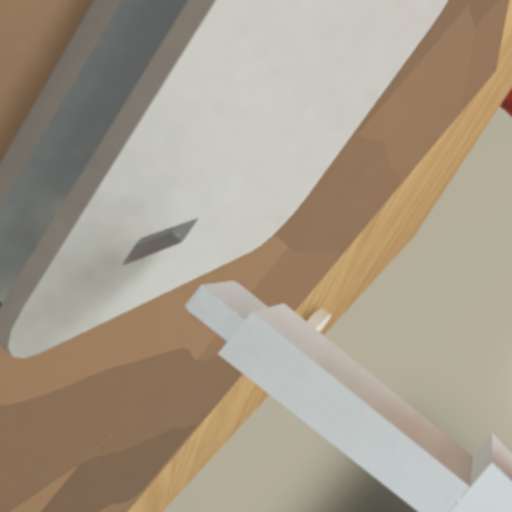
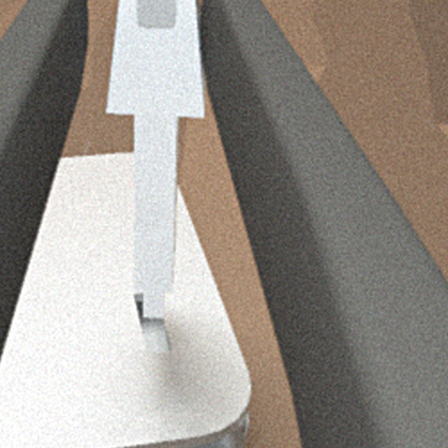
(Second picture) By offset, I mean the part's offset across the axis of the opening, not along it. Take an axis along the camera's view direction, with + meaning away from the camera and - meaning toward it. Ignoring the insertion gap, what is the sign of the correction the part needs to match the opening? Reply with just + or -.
+

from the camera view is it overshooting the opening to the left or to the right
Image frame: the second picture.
to the right

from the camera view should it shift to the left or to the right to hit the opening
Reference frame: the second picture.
to the left

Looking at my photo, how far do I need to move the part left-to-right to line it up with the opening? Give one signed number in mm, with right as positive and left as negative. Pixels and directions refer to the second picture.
-0.8 mm

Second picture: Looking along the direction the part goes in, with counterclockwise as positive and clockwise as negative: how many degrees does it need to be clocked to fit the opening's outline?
14°
